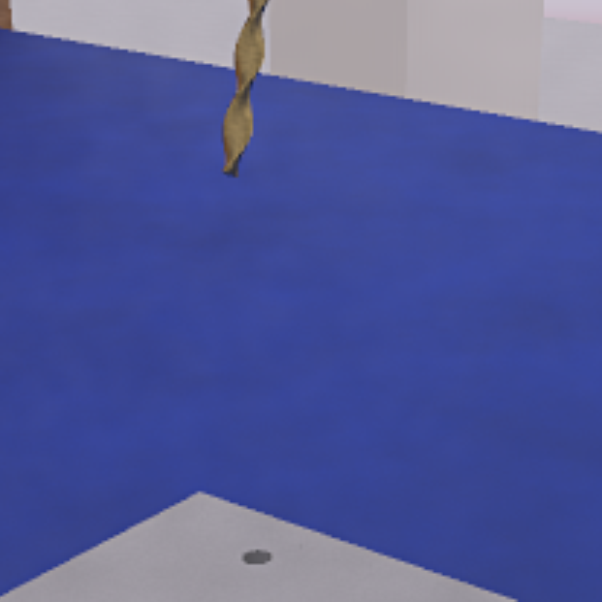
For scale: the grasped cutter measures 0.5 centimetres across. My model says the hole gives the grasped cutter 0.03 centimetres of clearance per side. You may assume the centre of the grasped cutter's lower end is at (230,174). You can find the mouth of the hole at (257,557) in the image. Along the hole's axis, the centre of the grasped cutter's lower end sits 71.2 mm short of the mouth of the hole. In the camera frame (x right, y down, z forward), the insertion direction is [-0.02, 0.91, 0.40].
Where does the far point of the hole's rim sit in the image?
(256,550)
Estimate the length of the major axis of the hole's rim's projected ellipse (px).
30
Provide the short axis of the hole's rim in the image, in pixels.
14
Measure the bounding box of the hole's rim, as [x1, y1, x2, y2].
[241, 550, 272, 564]
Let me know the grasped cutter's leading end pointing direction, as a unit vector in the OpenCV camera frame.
[-0.16, 0.99, 0.02]
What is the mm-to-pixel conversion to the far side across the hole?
2.6
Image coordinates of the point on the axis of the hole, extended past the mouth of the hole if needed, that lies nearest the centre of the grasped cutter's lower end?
(245,178)
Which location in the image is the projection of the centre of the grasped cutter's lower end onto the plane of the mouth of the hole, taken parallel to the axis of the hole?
(243,550)
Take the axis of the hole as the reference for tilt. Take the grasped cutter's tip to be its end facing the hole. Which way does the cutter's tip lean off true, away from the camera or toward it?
Toward
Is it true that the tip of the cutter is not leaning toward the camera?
No
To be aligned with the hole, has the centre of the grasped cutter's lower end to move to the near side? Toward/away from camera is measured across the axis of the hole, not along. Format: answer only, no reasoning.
yes
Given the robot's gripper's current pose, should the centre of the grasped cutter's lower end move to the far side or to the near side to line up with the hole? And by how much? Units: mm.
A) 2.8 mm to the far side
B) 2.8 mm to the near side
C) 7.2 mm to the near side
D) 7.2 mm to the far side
B
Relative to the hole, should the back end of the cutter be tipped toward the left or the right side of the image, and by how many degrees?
Toward the left side, 10.9 degrees
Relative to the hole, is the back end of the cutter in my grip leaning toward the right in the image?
Yes
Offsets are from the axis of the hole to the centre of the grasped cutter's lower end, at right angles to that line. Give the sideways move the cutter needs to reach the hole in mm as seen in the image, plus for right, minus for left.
+2.5 mm
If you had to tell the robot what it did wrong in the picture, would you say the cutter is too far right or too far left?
I'd say it's too far left.
